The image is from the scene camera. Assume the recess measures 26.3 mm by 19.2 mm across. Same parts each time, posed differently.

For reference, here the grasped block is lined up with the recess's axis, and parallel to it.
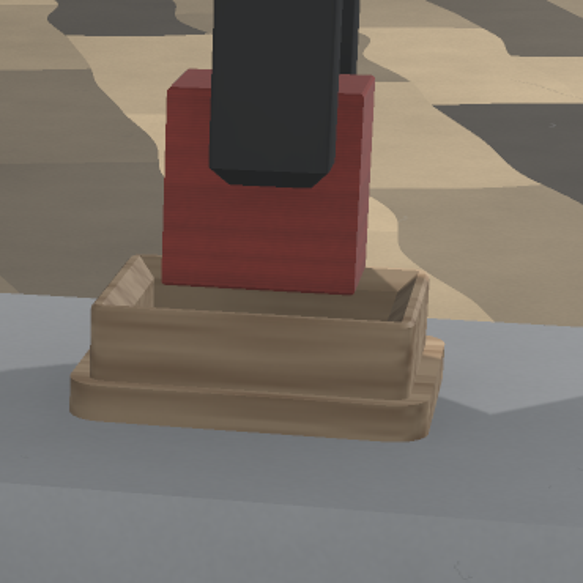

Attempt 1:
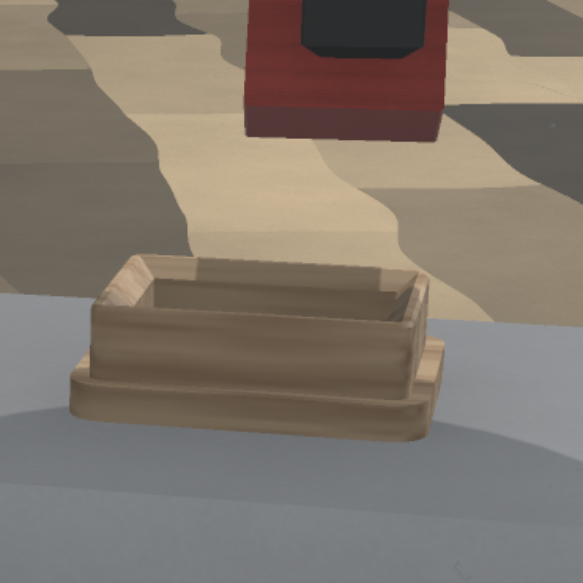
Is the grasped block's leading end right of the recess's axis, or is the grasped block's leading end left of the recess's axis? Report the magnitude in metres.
Right, 0.007 m

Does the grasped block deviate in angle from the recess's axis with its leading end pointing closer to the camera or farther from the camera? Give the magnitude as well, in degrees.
Closer, 25.4°

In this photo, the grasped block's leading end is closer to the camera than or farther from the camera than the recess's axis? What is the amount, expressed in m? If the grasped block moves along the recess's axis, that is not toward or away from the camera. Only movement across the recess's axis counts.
Closer, 0.001 m

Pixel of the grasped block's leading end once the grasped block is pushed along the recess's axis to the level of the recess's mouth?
(333, 292)

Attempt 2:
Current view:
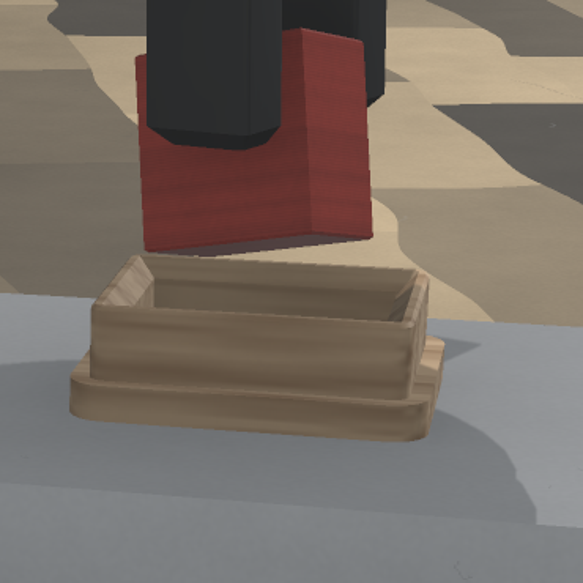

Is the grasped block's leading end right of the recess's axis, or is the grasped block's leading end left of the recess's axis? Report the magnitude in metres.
Left, 0.001 m

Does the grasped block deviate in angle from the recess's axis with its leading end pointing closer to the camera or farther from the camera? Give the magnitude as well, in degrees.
Closer, 17.5°

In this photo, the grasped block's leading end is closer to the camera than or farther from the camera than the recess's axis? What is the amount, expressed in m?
Closer, 0.003 m

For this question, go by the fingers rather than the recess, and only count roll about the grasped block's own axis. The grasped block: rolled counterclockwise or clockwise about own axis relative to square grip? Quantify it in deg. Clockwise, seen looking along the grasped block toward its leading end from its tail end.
Counterclockwise, 1.6°

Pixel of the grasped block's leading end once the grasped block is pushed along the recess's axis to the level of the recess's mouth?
(256, 293)

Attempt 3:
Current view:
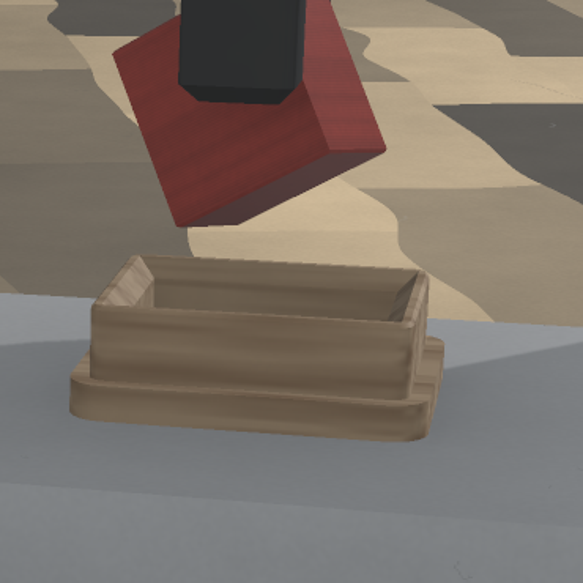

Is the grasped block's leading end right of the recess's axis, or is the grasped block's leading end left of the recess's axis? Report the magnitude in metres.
Right, 0.001 m

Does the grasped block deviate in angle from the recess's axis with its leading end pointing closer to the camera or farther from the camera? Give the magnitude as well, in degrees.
Closer, 22.9°

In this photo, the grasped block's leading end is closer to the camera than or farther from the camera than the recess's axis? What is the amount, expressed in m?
Farther, 0.005 m

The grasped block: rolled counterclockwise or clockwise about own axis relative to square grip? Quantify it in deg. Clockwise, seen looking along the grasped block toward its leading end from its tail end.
Clockwise, 16.1°

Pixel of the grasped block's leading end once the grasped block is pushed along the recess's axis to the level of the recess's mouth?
(278, 276)

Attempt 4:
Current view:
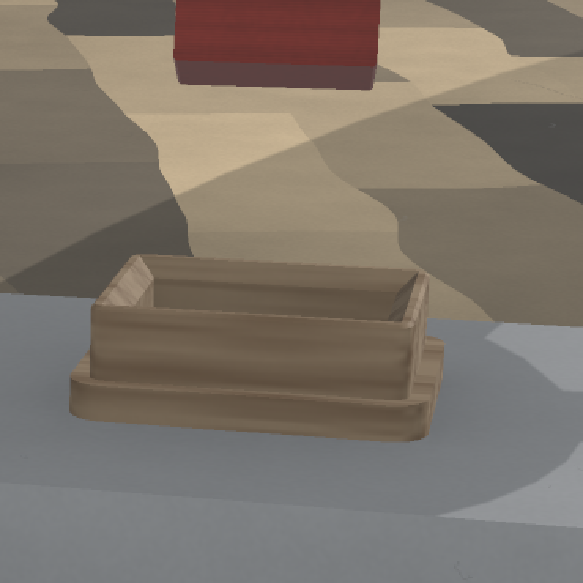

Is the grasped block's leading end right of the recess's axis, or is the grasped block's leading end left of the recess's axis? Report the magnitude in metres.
0.000 m

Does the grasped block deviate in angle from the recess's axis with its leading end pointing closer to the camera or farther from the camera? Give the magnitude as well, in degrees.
Closer, 20.3°

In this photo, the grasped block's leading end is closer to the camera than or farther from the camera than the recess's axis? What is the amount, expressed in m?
Closer, 0.006 m

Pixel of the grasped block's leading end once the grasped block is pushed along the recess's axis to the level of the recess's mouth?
(265, 301)

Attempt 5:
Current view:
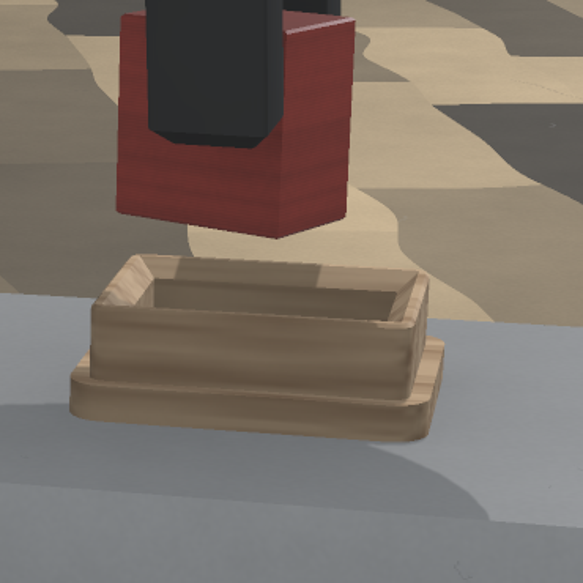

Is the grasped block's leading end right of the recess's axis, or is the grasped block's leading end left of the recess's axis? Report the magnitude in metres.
Left, 0.004 m

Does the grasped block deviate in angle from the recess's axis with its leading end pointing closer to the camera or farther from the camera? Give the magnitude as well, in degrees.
0.0°

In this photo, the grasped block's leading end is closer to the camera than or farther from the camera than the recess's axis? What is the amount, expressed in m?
Closer, 0.004 m

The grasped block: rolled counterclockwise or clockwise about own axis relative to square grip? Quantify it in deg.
Clockwise, 18.6°

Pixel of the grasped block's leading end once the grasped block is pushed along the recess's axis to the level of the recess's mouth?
(227, 294)

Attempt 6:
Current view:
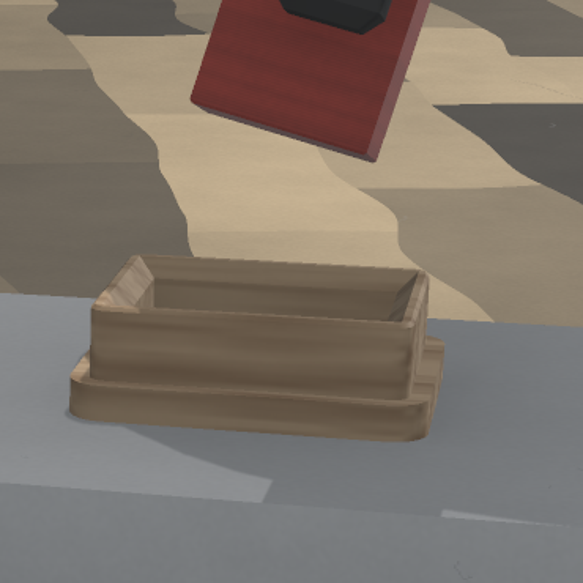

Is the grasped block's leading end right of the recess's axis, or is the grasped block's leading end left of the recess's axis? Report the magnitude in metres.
Right, 0.001 m

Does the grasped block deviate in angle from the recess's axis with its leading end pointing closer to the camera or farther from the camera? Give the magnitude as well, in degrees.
Closer, 12.8°

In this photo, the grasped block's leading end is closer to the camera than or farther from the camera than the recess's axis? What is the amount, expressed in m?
Farther, 0.015 m

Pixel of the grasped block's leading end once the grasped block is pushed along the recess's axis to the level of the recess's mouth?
(278, 255)

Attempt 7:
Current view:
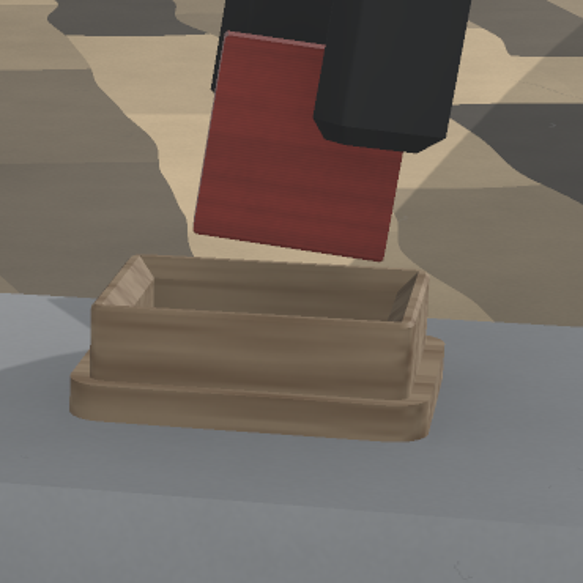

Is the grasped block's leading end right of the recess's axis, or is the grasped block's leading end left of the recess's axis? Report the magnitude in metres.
Right, 0.002 m

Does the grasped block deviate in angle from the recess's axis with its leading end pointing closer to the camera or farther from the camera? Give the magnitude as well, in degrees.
Closer, 6.3°

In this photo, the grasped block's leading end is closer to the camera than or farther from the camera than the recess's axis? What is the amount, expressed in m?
Farther, 0.004 m

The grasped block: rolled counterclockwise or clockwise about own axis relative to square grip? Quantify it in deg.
Clockwise, 24.2°

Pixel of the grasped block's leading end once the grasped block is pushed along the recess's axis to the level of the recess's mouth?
(284, 279)
